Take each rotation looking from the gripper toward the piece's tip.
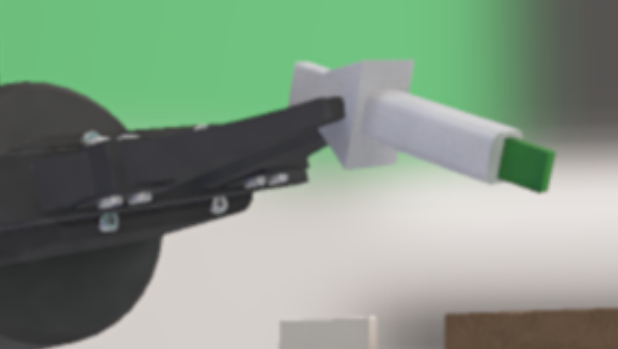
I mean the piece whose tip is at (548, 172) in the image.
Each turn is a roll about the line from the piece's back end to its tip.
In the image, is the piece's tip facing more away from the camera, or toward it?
Toward
